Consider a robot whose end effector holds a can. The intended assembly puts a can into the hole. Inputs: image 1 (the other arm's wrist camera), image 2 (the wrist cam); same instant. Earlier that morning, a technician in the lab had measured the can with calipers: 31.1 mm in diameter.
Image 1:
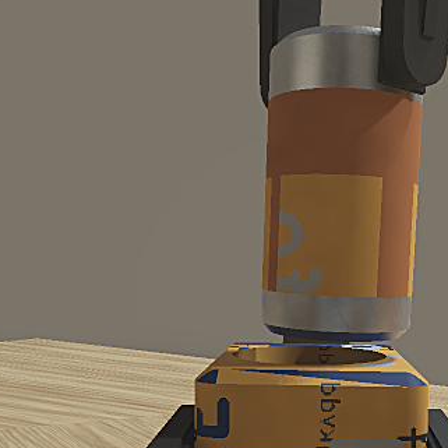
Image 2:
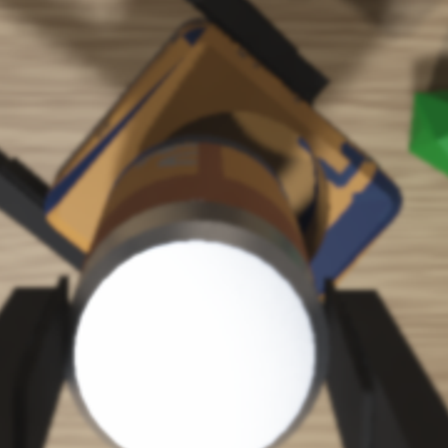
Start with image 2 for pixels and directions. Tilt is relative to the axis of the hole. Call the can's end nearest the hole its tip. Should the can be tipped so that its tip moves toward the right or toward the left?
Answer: Its tip should move toward the left.

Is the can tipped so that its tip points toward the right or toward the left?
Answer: Its tip points toward the right.

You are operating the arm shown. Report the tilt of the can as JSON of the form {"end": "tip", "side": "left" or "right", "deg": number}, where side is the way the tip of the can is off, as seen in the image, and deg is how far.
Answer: {"end": "tip", "side": "right", "deg": 2}

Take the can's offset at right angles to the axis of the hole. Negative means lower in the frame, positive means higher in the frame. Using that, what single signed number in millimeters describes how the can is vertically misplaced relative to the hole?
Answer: -1.6 mm

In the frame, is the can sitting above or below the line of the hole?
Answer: Below

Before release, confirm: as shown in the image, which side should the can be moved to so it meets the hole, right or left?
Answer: Right
